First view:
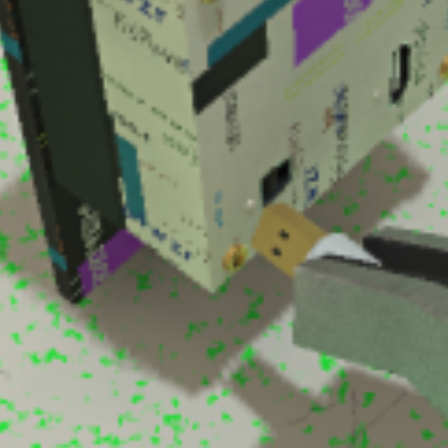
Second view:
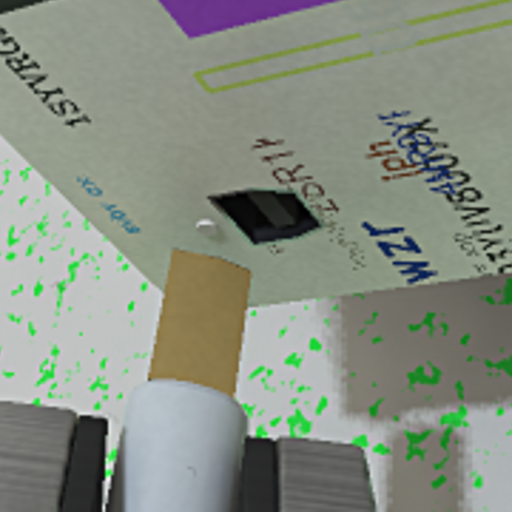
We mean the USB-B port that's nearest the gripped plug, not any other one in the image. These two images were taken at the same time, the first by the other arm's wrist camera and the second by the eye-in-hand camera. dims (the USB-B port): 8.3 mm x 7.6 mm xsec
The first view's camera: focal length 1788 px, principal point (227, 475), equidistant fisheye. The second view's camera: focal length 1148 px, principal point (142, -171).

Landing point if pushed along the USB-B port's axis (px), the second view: (215, 233)
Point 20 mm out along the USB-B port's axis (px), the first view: (363, 242)
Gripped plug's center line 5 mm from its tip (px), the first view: (290, 237)
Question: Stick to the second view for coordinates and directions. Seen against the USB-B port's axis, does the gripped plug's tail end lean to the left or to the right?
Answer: Left
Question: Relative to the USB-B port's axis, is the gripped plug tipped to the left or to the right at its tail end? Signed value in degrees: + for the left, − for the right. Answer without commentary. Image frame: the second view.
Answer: +3
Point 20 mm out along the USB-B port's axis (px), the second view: (254, 444)
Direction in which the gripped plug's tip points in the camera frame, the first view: [-0.69, -0.60, 0.39]
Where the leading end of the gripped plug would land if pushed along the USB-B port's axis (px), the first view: (251, 208)
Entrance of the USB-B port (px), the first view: (276, 181)
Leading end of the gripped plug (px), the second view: (210, 276)
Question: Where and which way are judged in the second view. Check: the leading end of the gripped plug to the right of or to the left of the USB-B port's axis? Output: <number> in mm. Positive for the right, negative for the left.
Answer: -5
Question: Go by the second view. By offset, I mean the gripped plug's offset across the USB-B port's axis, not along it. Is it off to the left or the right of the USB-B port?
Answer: left
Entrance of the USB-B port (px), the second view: (270, 215)
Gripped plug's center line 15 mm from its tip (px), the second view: (182, 446)
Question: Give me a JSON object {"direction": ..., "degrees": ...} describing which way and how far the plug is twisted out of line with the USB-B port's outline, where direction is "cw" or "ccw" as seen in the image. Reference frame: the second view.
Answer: {"direction": "cw", "degrees": 32}
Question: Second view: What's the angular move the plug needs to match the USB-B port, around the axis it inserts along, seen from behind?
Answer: 32 degrees counterclockwise
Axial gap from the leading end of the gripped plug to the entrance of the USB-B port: 4 mm
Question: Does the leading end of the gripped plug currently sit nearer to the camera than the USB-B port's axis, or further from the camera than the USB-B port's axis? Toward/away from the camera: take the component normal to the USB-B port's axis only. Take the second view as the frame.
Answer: Further
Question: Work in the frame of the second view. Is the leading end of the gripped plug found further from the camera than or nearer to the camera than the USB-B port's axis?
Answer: Further
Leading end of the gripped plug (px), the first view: (270, 221)
